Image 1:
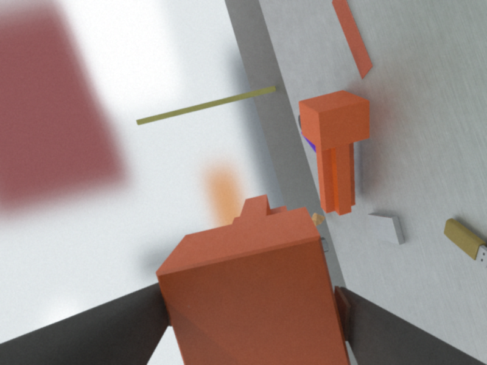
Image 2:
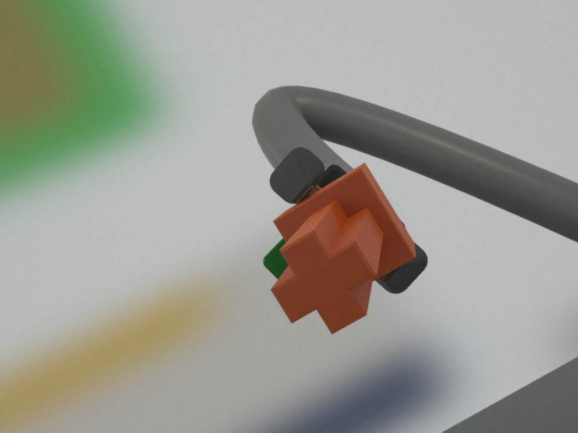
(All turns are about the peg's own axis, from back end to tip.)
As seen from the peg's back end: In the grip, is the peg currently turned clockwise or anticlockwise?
anticlockwise
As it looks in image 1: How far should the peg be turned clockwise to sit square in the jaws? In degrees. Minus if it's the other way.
17
